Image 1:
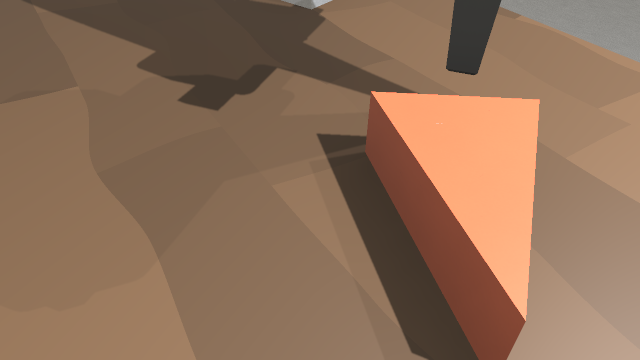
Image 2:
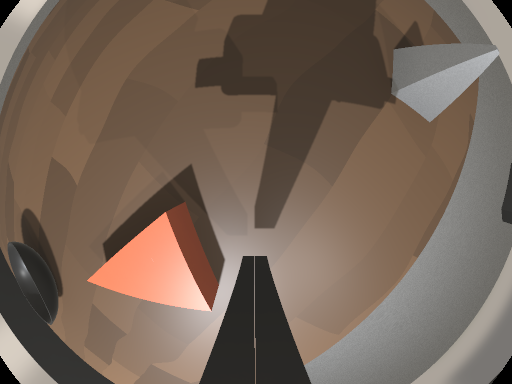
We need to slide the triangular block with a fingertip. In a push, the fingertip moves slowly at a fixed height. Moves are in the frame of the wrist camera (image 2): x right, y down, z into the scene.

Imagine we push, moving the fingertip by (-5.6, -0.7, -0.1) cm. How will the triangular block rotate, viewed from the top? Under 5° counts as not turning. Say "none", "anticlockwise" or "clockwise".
anticlockwise

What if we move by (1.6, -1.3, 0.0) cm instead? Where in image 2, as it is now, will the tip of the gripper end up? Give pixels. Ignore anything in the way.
(284, 244)
